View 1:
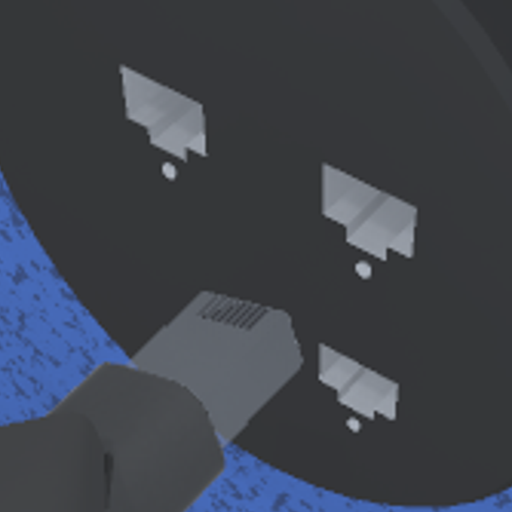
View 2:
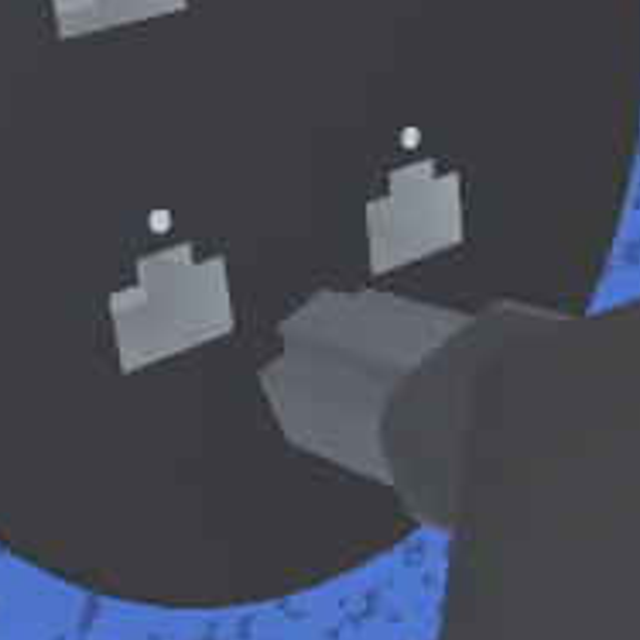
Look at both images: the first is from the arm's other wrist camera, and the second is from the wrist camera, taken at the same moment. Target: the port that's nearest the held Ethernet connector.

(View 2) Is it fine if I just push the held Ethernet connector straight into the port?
Not yet. Roll the held Ethernet connector 17° clockwise, as seen from its rear end. Then guide it straight in.
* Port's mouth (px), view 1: (368, 211)
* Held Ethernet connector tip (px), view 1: (254, 325)
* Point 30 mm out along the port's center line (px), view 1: (204, 375)
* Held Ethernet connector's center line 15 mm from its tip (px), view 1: (164, 415)
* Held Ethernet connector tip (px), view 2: (324, 363)
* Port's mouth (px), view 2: (173, 313)
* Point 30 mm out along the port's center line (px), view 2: (399, 393)
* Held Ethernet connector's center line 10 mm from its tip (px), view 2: (412, 394)
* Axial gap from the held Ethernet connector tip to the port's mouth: 21.3 mm
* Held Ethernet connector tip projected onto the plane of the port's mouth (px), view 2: (174, 311)
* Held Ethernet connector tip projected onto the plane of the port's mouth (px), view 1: (367, 212)
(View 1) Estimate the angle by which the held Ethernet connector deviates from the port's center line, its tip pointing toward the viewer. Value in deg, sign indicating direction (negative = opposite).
0
